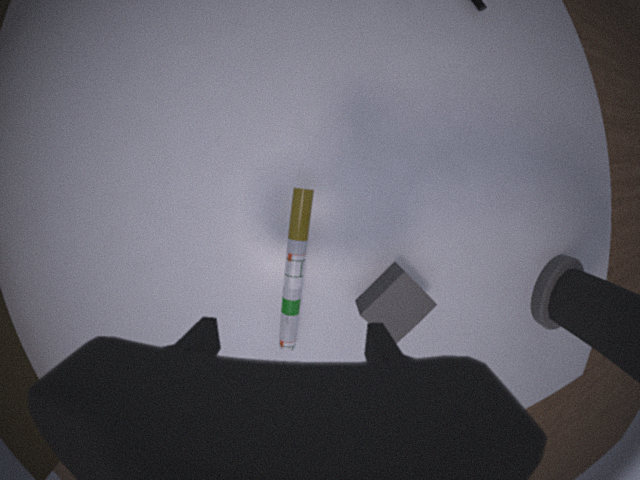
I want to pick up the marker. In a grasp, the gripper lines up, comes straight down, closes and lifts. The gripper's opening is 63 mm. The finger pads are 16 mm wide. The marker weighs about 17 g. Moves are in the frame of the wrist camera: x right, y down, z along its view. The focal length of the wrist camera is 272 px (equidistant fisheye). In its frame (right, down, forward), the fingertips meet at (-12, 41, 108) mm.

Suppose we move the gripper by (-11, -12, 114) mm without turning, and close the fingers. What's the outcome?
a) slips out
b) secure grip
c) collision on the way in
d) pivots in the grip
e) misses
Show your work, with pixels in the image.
Open fingertips: (254, 274) and (329, 276)
Their height above the table: 7 mm
Way in: clear.
The fingers overlap it by 9 mm from their tips.
Width at the pads: 17 mm
Once gripped, the pads press on it head-on.
Weight: about 17 g
Center of mass: (293, 274), 1 mm horizontally from the middle of where it's gripped
The pads can hold that.
Answer: b
